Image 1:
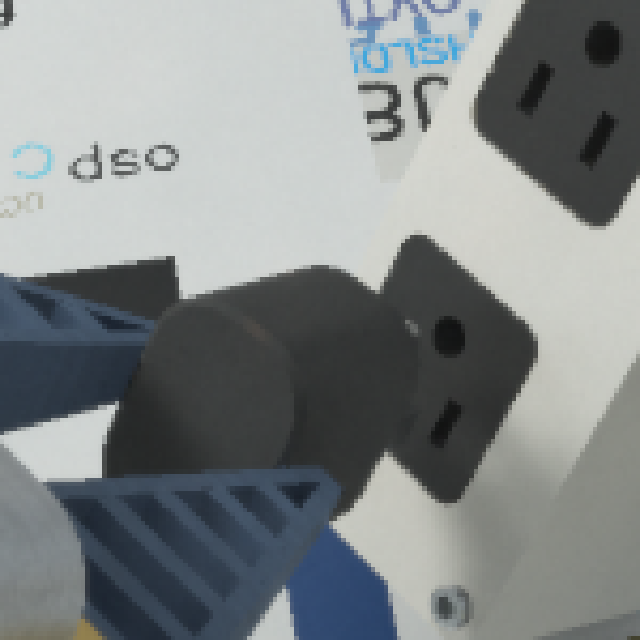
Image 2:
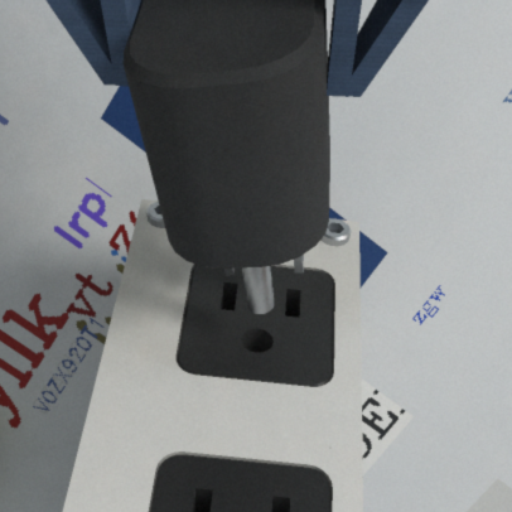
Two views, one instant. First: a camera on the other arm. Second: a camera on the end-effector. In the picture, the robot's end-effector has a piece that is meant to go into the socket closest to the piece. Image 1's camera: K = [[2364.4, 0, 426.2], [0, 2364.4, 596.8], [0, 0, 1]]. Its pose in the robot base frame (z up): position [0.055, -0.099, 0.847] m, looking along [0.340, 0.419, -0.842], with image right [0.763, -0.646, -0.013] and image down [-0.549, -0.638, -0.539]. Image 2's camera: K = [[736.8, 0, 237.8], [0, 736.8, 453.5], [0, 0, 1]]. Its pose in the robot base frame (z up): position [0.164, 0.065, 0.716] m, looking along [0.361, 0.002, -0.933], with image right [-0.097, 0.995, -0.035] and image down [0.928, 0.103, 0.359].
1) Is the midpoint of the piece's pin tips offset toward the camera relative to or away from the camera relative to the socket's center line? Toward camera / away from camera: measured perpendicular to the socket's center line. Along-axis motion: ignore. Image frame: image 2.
Toward
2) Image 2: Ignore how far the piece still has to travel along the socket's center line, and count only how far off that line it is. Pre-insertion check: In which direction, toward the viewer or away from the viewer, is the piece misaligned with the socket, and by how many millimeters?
Toward the viewer, 0.9 mm
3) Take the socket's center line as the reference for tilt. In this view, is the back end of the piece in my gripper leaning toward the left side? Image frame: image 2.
Yes
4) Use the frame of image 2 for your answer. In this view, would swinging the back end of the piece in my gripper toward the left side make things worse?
Yes
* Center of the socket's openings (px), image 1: (431, 370)
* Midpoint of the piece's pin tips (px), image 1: (391, 370)
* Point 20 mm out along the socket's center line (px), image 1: (341, 380)
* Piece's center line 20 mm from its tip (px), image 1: (315, 396)
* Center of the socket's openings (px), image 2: (259, 318)
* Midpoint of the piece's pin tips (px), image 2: (263, 283)
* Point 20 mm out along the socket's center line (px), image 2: (269, 234)
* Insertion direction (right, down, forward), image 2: [-0.06, 0.56, 0.83]
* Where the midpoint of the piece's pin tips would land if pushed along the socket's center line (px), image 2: (259, 321)
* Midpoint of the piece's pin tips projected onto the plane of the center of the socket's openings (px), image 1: (434, 364)
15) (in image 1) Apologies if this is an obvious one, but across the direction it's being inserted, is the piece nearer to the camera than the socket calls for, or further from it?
nearer
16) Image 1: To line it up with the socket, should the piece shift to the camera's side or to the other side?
the other side
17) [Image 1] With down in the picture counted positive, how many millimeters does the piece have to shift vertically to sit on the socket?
0.7 mm
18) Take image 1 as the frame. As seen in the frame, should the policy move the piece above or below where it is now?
Below
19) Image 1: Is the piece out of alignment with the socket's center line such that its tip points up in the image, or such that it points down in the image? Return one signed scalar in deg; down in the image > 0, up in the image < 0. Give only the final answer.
-7
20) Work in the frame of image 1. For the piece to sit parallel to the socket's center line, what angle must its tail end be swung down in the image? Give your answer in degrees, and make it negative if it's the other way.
-7
